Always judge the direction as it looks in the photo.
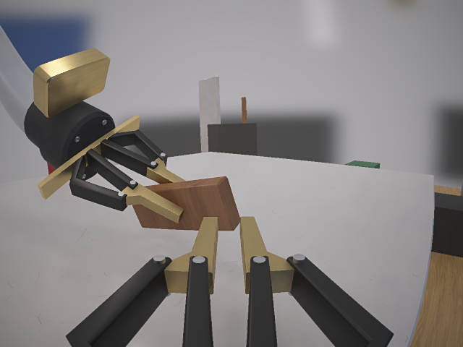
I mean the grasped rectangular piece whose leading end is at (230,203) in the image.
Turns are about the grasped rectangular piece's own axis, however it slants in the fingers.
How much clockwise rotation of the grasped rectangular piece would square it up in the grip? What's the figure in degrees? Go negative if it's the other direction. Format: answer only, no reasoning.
-12

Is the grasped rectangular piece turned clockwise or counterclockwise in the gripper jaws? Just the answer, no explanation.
clockwise
